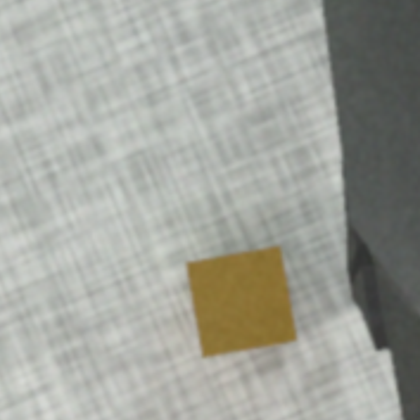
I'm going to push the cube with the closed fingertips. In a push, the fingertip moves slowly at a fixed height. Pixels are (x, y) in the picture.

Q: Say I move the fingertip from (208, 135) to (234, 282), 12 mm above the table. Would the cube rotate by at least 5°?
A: No.
